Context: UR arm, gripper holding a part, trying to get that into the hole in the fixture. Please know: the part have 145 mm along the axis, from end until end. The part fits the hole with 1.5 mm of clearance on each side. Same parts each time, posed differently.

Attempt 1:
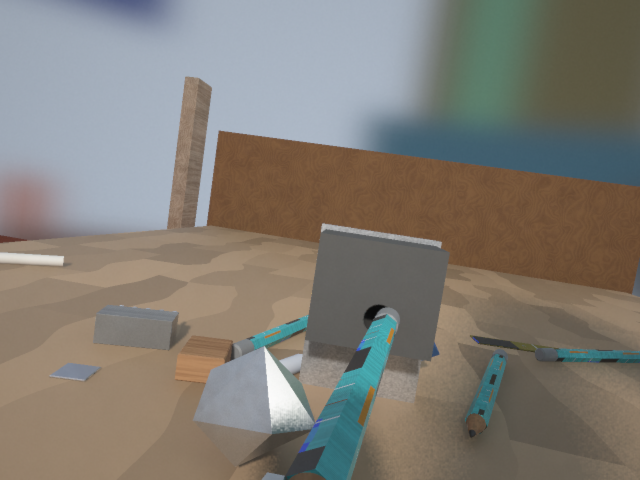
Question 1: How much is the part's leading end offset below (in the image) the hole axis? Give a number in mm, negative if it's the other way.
-1.7

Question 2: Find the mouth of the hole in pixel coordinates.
[378, 320]

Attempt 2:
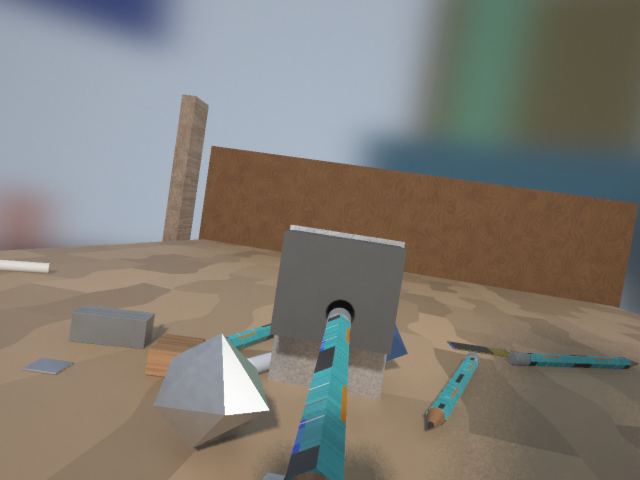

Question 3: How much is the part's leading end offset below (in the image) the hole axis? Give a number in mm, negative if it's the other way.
0.0

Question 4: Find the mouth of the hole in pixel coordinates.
[340, 314]

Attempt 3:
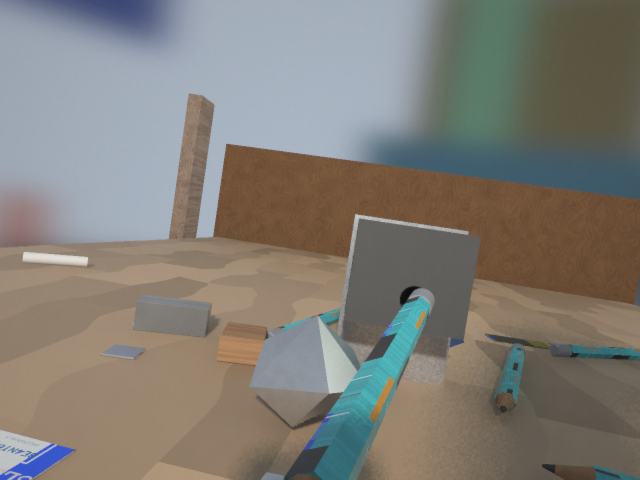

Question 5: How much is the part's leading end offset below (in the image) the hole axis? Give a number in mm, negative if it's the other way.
-4.1

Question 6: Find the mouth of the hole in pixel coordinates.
[414, 300]

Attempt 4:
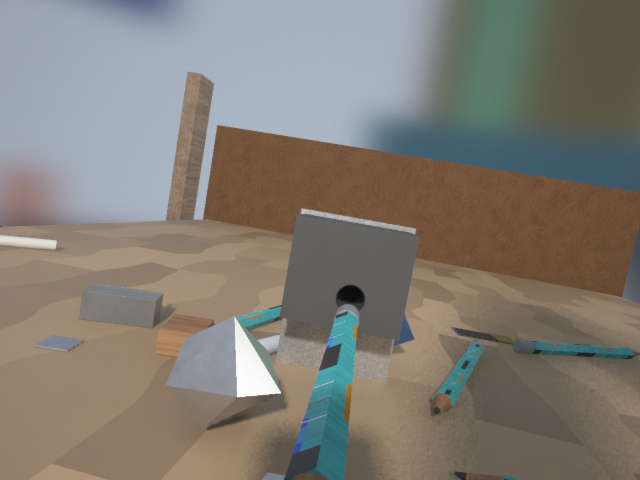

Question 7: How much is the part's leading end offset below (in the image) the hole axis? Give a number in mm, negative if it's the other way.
4.7

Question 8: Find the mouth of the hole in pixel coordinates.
[350, 299]

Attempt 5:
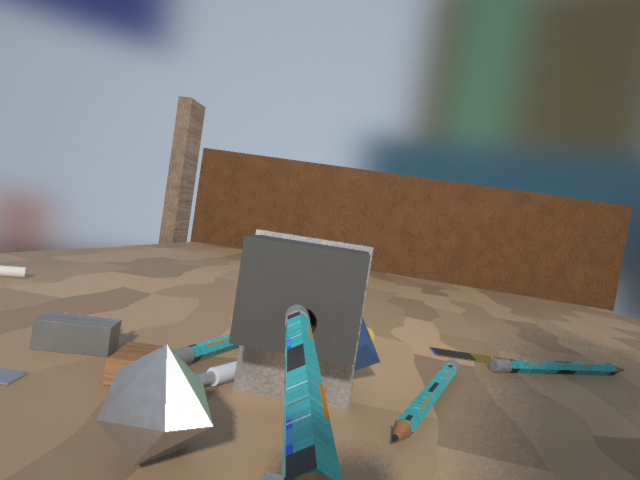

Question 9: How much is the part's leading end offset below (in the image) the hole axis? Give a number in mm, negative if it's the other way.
-3.7

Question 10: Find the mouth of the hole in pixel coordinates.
[301, 323]

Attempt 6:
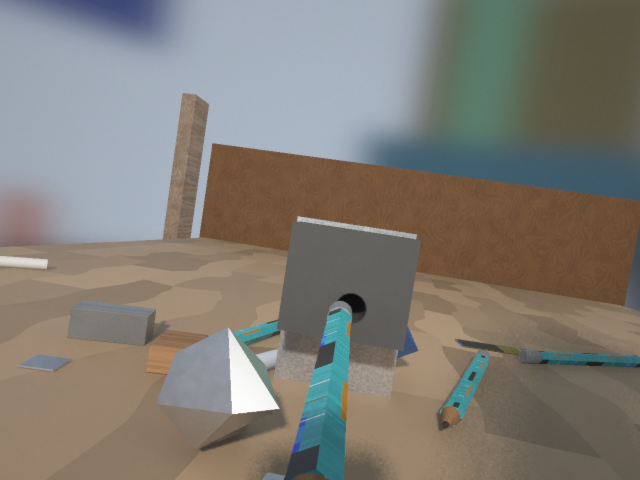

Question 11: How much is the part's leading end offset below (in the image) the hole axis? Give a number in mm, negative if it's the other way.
1.4

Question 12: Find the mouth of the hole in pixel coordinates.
[350, 308]

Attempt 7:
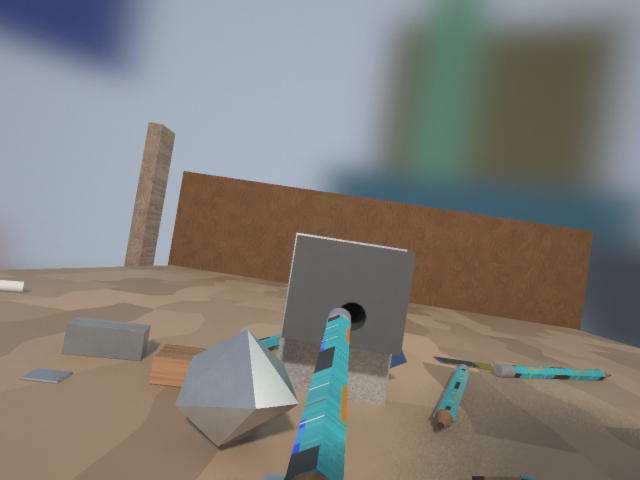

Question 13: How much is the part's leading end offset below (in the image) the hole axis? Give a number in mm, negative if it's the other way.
-1.0

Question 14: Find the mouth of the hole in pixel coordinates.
[351, 316]

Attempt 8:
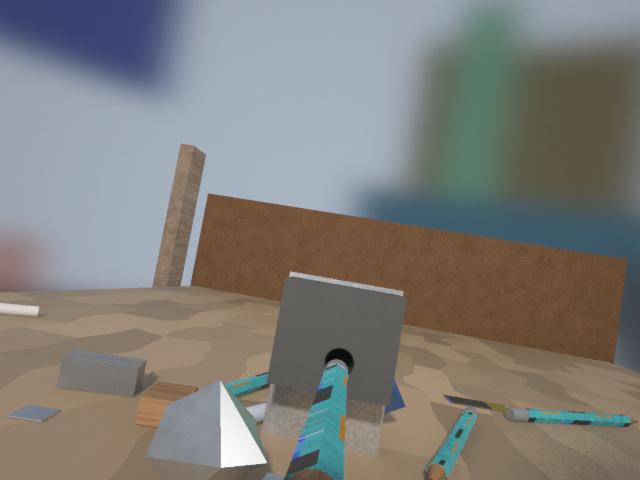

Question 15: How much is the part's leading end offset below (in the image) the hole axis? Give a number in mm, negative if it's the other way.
1.9

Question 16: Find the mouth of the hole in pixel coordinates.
[339, 363]
